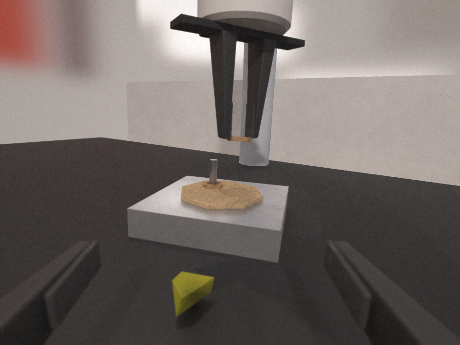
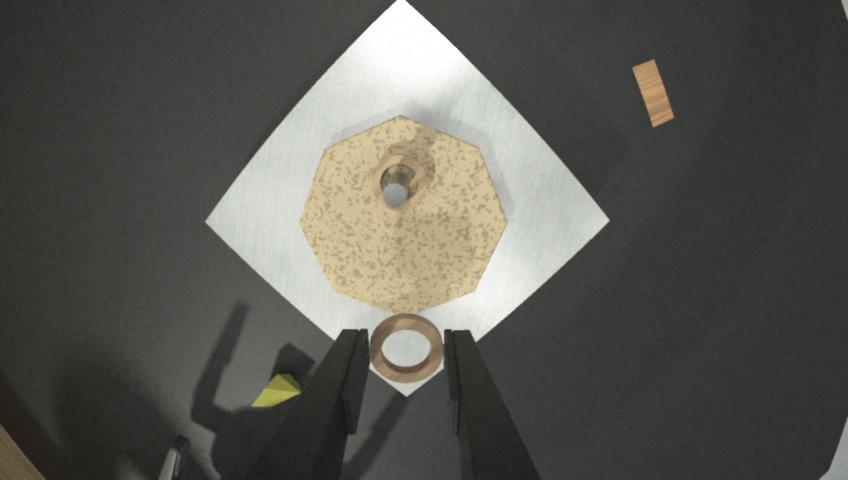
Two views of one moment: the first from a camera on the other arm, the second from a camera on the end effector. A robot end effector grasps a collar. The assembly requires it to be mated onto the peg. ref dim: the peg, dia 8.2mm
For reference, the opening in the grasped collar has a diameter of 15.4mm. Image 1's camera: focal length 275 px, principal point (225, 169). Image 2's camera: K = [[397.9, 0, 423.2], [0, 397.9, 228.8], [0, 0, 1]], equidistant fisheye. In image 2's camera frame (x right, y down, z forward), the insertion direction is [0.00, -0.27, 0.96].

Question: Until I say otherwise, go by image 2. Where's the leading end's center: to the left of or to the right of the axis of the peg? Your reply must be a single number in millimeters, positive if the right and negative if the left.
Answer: 11.2
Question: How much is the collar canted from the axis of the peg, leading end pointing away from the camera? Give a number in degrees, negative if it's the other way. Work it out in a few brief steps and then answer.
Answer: Leading end at (406, 345)
10 mm back along its center line: (407, 361)
If it were straight, that would be at (404, 364)
The difference has a component of 2.3 px nearer to the camera
At about 2.79 px/mm, that's 2.3 / 2.79 = 0.8 mm
Its back end leans asin(0.8 / 10) = 5° that way, so its leading end points further from the camera
Answer: 5
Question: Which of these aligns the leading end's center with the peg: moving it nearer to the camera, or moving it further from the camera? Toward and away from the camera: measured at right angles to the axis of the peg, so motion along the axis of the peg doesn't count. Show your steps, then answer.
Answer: Image 2: leading end at (406, 345), peg at (394, 195)
Image 1: leading end at (238, 141), peg at (213, 159)
Let g be the gap along the axis, d the offset away from image 2's camera, and s the offset to the right in image 2
s ≈ 11.2 mm
In image 2 it looks 42.1 mm out along the axis: 0.2 g + 0.96 d - 0.2 s = 42.1
In image 1 it looks 18.3 mm out along the axis: 0.98 g - 0.17 d + 0.06 s = 18.3
Solving: g = 25.1 mm, d = 41.0 mm
Answer: Nearer
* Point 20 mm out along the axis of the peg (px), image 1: (214, 141)
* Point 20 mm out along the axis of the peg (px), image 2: (389, 208)
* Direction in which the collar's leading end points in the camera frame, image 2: [-0.07, -0.20, 0.98]
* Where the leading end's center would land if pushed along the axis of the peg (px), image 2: (408, 309)
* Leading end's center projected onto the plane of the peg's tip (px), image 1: (237, 166)
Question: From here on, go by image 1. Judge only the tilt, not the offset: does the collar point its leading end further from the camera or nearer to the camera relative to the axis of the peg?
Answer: Nearer
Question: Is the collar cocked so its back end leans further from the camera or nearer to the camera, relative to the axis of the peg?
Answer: Further
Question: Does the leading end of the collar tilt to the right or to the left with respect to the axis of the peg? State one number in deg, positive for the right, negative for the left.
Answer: -1
